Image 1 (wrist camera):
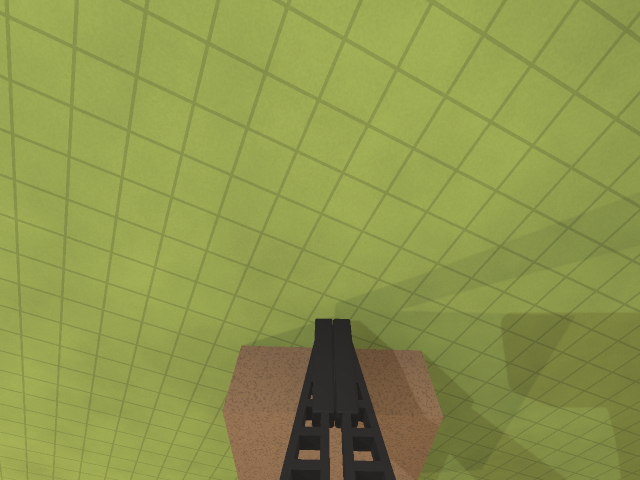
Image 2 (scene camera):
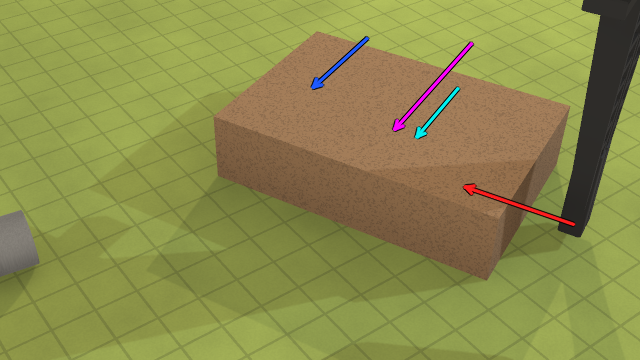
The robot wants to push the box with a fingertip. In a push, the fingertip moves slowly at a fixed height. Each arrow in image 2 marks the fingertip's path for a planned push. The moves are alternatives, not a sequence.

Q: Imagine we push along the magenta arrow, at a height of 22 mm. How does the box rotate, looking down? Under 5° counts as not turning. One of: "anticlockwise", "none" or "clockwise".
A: none

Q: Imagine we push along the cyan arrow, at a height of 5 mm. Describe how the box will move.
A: It slides along with almost no turn.

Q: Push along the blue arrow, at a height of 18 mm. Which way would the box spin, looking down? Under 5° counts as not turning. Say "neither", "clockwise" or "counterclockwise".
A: counterclockwise
